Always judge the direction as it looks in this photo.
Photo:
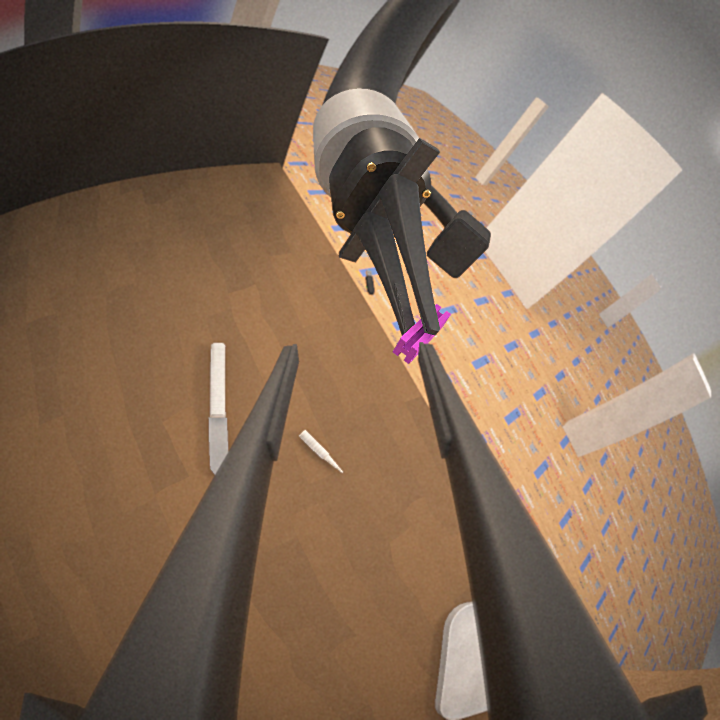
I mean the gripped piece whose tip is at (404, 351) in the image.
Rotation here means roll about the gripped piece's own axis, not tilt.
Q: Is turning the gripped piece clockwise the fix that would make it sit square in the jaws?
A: yes
